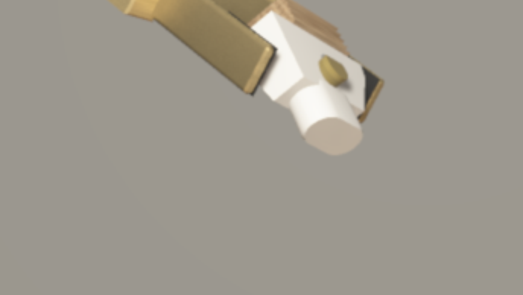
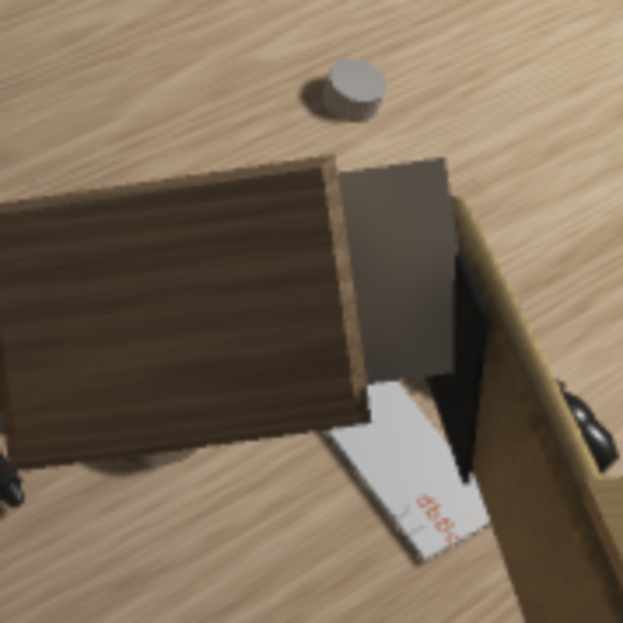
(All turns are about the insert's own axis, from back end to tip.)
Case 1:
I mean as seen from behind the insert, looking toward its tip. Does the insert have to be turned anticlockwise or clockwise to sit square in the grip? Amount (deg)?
8° clockwise
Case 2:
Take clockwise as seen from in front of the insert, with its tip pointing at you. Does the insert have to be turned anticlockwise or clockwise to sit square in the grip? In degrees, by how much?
8° anticlockwise
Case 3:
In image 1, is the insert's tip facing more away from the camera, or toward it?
toward
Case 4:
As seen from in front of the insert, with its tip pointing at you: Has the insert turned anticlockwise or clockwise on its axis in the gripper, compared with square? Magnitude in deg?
8° clockwise
